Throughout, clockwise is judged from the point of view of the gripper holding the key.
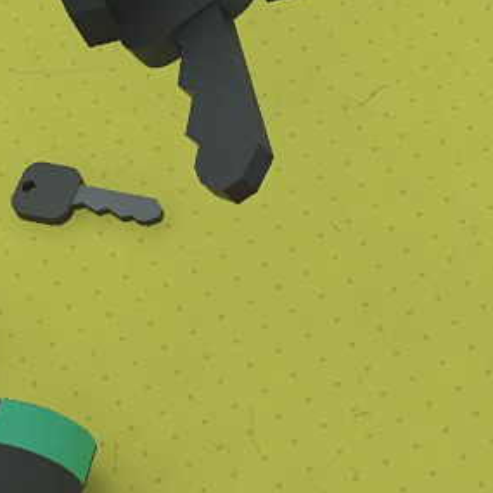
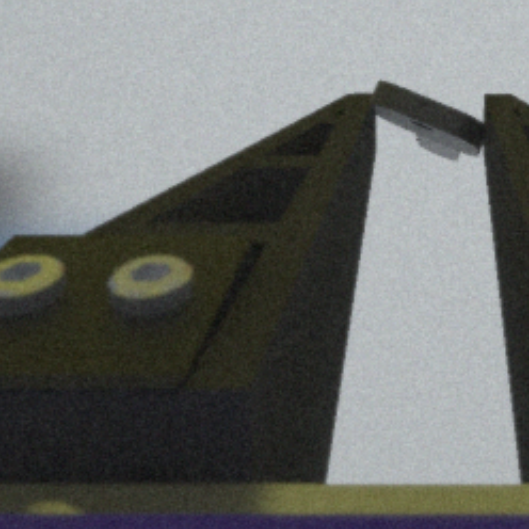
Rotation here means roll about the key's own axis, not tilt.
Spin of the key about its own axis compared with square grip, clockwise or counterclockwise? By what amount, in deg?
Clockwise, 23 degrees

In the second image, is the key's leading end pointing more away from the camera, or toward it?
Away
